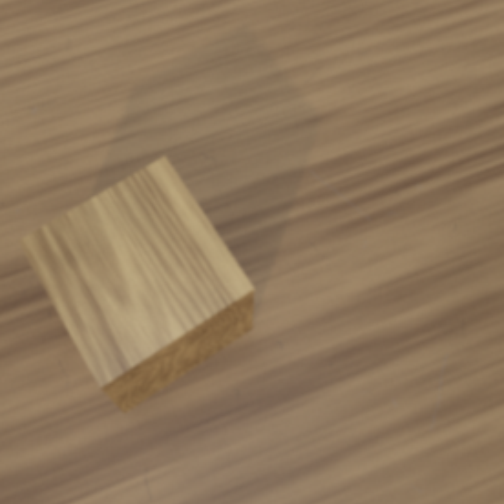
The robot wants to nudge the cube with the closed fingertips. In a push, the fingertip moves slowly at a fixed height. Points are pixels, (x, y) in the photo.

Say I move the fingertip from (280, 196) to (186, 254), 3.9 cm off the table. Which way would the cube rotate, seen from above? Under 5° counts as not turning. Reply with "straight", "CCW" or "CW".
straight
